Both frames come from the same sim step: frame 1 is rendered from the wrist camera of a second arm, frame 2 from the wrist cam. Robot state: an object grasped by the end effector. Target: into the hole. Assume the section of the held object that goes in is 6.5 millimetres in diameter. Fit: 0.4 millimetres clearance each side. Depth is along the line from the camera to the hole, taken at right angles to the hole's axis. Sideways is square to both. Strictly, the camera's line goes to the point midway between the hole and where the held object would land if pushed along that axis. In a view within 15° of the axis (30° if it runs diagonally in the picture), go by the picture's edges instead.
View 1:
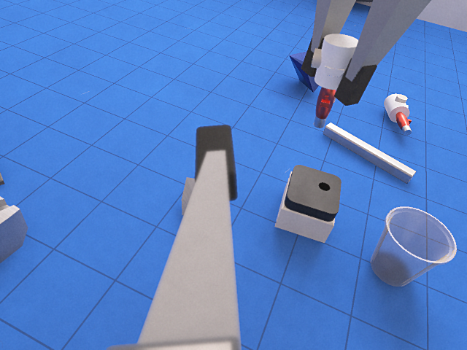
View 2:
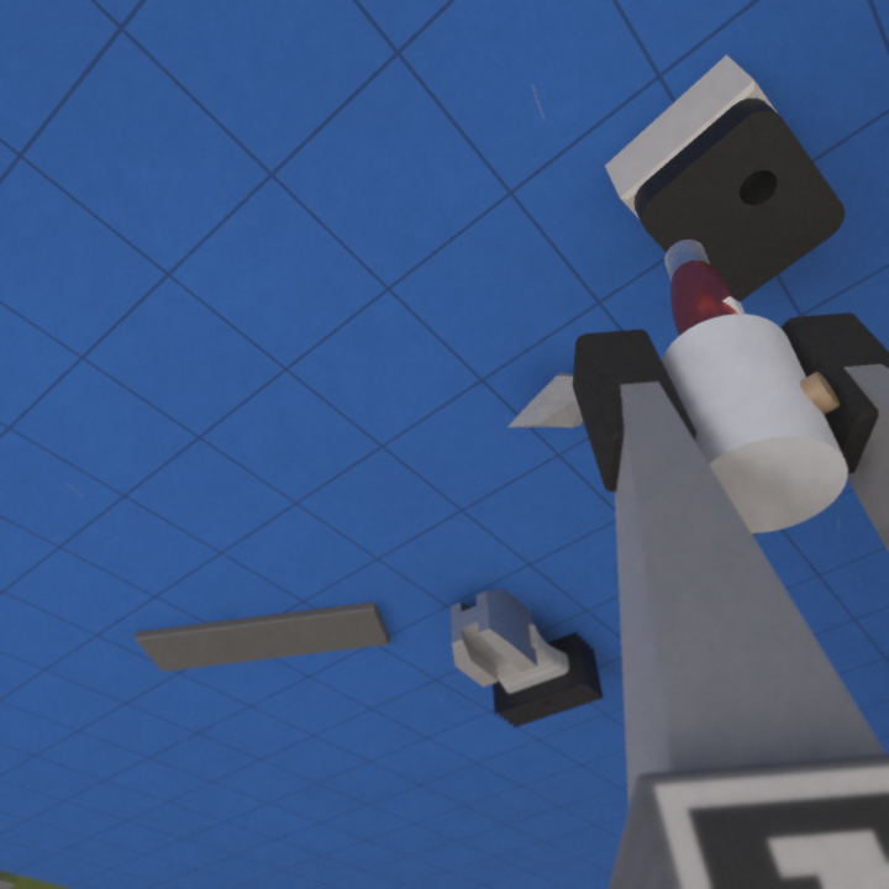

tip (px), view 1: (318, 125)
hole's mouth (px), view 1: (324, 186)
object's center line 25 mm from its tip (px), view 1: (329, 87)
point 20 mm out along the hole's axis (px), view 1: (335, 162)
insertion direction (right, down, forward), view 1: [-0.13, 0.72, 0.68]
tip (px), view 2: (684, 255)
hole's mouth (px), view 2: (758, 188)
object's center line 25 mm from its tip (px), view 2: (717, 350)
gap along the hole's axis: 30 mm
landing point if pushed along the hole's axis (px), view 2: (644, 182)
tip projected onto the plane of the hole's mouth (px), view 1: (304, 162)
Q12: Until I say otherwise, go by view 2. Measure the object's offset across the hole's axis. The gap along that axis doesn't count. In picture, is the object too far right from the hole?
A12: No
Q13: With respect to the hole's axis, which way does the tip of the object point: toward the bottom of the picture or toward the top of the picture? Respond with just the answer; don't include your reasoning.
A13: up
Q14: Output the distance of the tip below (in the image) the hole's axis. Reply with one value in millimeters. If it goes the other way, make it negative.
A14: -1
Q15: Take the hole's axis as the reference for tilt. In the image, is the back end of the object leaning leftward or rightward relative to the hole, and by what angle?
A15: Leftward, 3°
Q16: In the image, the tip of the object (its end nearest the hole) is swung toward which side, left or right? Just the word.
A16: right
